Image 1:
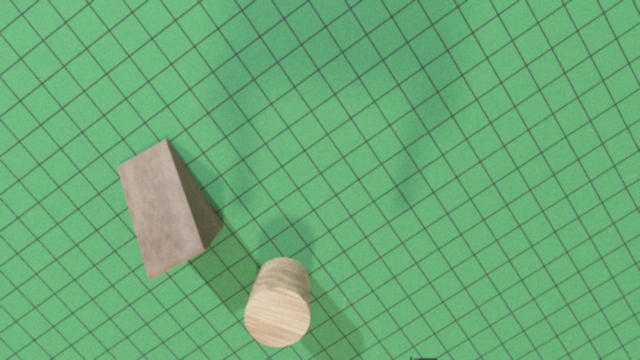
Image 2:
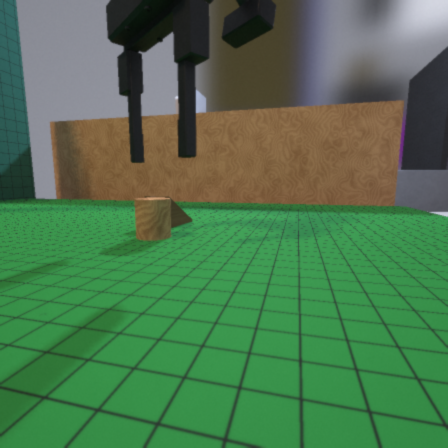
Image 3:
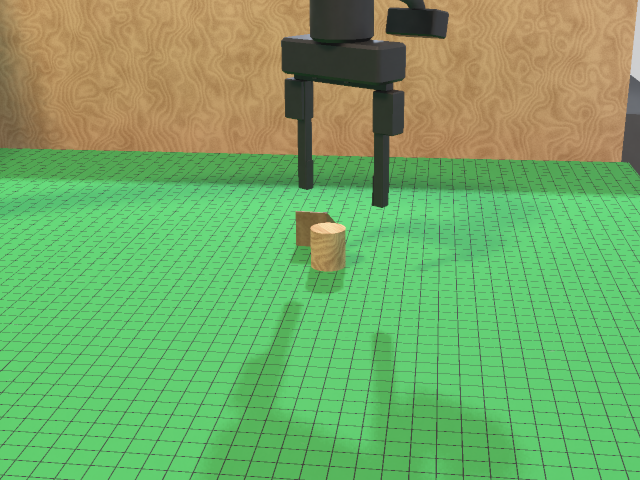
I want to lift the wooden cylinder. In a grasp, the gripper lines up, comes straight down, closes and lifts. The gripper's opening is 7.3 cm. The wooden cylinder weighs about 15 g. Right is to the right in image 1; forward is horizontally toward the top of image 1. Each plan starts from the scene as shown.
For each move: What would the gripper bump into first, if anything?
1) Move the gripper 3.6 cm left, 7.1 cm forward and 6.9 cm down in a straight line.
The wedge
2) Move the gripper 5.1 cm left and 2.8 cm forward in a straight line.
Nothing
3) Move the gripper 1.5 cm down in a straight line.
Nothing
